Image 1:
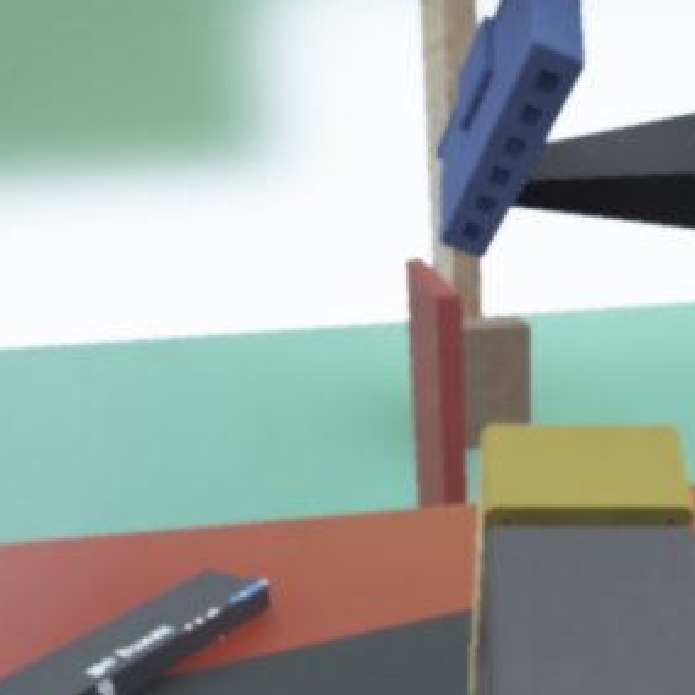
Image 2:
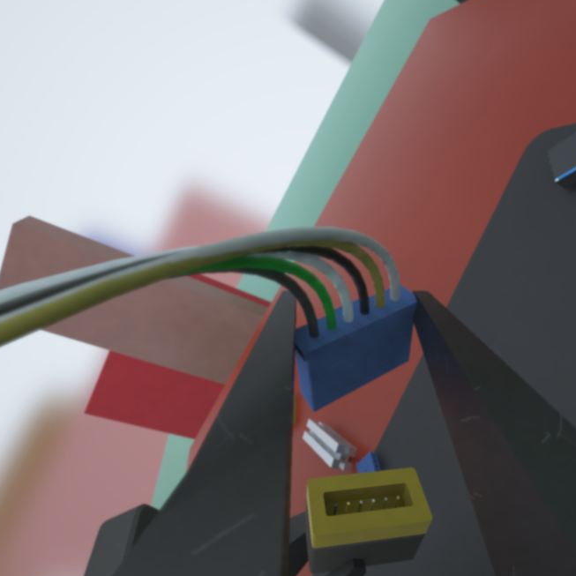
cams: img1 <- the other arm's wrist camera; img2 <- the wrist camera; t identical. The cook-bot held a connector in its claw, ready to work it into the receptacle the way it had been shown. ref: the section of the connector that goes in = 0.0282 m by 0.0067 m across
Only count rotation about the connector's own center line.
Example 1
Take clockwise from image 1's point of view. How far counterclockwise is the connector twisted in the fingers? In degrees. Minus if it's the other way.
-28
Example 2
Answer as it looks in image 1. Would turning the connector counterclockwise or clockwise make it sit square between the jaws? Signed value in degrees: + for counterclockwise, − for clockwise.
28
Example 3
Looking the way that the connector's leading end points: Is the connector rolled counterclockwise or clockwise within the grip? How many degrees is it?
Counterclockwise, 28°
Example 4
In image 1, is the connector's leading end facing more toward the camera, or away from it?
Toward
